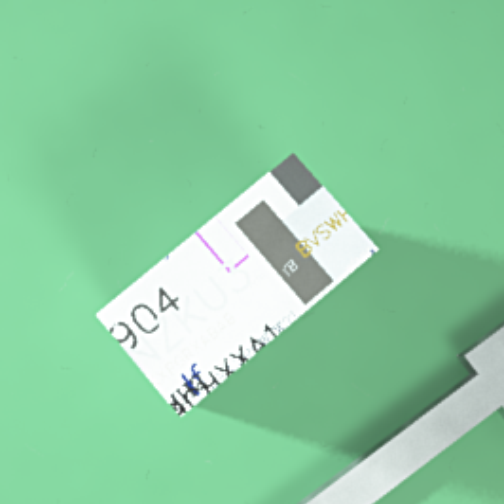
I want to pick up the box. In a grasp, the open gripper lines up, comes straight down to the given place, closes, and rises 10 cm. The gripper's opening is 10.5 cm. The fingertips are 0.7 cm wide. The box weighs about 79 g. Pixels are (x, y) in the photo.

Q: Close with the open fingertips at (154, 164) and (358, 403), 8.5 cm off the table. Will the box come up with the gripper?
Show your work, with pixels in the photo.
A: Way in: clear.
Between the pads: nothing. They close 0.6 cm short of it.
Answer: No.
